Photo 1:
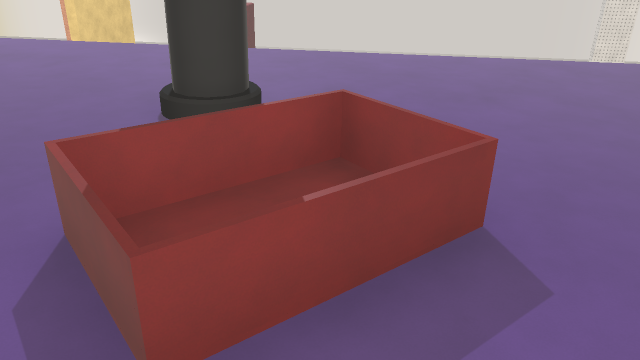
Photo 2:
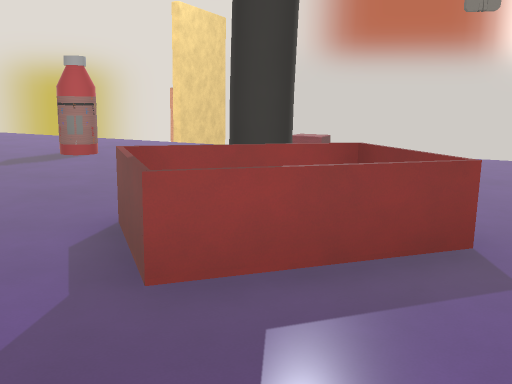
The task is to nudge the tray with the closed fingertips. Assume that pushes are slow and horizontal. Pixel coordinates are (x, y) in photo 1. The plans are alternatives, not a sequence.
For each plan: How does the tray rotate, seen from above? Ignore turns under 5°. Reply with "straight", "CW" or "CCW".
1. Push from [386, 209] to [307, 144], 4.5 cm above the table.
CCW
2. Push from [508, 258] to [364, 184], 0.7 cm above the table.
CCW
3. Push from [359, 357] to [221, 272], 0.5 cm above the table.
CW
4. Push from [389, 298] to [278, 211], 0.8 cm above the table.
straight
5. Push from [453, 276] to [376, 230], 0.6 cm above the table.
CCW
